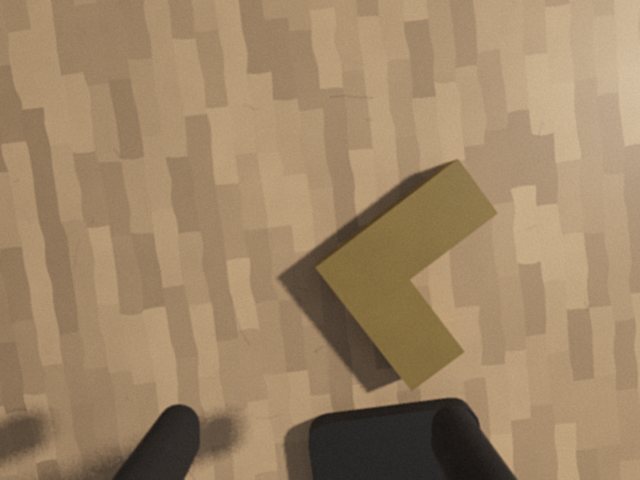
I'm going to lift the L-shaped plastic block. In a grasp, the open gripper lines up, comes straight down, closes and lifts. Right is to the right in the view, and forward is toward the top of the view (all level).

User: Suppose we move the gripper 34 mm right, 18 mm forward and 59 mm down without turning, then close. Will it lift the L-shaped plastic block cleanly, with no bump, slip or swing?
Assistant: Yes

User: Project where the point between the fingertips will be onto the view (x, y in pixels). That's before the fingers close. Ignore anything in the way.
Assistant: (390, 323)

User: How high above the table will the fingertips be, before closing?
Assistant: 6 mm

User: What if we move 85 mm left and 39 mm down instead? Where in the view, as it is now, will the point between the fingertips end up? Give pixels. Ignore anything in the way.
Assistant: (108, 381)
